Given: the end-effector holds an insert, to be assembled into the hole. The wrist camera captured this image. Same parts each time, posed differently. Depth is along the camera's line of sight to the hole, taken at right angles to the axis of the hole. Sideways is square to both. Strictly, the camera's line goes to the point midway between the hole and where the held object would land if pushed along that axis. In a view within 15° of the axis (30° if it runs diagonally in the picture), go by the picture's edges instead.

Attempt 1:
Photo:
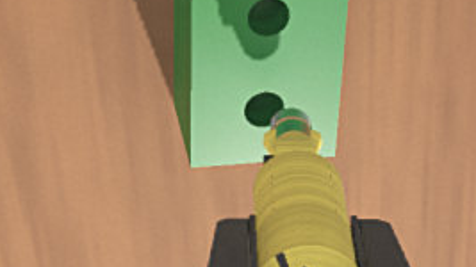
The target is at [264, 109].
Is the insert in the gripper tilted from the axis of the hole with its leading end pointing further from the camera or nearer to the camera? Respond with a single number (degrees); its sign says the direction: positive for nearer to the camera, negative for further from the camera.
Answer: -7
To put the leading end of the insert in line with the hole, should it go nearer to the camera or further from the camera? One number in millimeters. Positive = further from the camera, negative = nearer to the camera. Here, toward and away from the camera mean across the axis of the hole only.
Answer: 2
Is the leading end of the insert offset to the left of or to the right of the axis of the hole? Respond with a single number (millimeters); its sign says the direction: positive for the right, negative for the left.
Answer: 3
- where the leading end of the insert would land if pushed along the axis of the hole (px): [278, 95]
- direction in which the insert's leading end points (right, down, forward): [0.00, -0.44, 0.90]

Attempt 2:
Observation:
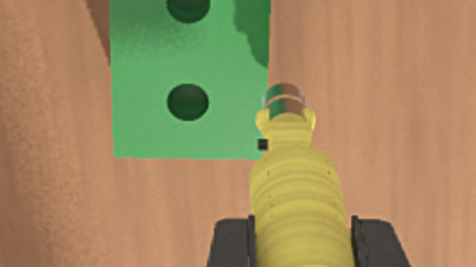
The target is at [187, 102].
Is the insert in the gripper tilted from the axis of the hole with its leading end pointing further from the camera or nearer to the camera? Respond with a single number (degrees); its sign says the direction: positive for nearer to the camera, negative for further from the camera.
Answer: 10
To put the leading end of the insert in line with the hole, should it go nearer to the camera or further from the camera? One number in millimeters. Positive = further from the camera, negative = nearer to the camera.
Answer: 3
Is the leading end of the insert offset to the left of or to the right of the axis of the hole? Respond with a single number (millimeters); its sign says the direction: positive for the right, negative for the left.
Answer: 16
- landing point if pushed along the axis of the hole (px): [281, 83]
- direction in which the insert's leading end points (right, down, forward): [-0.03, -0.58, 0.81]

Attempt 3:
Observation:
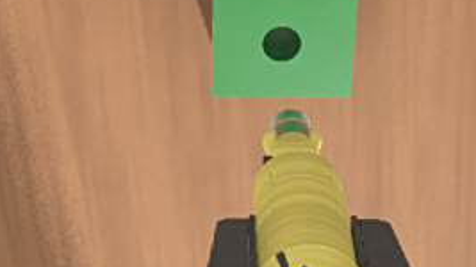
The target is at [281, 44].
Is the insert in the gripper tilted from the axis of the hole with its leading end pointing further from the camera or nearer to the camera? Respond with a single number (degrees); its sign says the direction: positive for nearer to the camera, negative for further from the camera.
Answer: 0
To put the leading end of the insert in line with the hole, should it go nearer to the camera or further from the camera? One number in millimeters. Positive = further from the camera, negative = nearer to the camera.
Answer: -3
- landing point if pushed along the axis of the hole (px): [282, 58]
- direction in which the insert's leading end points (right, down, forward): [0.00, -0.43, 0.90]

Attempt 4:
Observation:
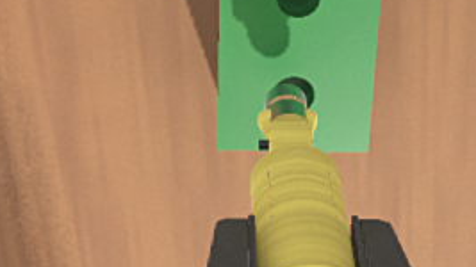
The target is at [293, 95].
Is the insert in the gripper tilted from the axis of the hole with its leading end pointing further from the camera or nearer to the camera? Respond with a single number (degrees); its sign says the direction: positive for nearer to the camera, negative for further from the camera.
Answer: 9
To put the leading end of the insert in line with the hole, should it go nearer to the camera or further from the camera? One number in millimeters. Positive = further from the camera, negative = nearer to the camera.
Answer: 3
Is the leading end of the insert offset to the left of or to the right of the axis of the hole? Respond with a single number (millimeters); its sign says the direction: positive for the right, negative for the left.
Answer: -2
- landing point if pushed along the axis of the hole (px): [282, 79]
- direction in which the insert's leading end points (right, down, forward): [-0.02, -0.57, 0.82]

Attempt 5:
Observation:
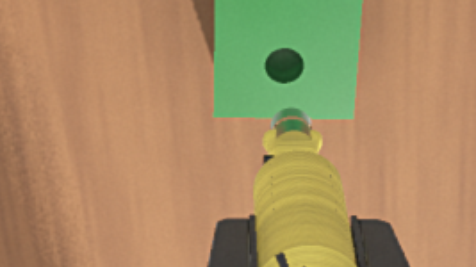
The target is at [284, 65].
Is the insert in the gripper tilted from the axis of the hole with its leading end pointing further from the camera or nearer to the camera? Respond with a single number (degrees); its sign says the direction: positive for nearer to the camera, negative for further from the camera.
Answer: 0
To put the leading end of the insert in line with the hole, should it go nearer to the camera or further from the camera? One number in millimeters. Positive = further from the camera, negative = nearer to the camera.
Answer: 0
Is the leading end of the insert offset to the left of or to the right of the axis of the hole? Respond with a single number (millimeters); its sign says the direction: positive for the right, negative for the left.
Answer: 0
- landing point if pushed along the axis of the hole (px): [284, 65]
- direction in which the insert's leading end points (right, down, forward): [0.00, -0.44, 0.90]

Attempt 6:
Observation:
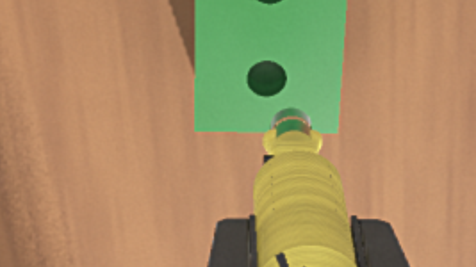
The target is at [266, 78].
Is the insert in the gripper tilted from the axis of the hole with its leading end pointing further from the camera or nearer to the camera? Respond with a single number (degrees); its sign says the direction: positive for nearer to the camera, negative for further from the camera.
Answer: 0
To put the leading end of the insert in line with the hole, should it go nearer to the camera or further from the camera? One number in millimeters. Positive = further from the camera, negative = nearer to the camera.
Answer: -1
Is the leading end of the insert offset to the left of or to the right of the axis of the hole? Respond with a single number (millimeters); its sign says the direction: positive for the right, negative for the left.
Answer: 3
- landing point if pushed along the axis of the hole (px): [284, 79]
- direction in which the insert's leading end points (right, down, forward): [0.00, -0.44, 0.90]

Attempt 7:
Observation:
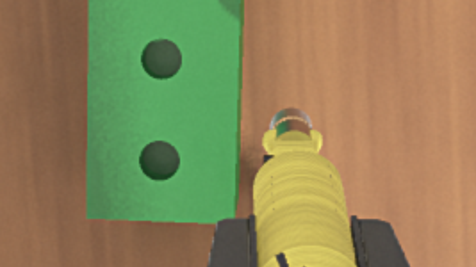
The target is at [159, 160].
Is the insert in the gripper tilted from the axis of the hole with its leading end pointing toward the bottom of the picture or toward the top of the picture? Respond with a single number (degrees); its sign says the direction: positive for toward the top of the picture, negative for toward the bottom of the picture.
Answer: 19
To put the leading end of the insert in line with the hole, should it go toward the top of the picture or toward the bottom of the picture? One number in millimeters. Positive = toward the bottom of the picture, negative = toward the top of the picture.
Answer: 8
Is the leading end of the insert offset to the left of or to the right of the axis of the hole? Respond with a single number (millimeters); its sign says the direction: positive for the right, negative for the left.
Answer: 24
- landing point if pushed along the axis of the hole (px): [290, 115]
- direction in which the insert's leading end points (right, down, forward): [0.00, -0.44, 0.90]

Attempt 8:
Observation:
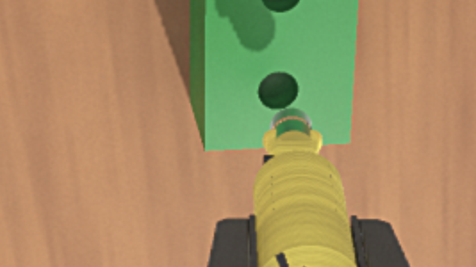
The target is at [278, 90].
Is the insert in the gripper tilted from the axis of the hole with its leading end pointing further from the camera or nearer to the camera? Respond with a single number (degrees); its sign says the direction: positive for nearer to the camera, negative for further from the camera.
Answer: 0
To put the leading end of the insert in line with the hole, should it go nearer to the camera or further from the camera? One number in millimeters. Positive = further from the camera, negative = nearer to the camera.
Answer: -1
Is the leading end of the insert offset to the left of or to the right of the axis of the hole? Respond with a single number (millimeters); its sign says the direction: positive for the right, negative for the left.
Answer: -1
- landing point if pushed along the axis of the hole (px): [277, 97]
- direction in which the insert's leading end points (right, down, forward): [0.00, -0.44, 0.90]
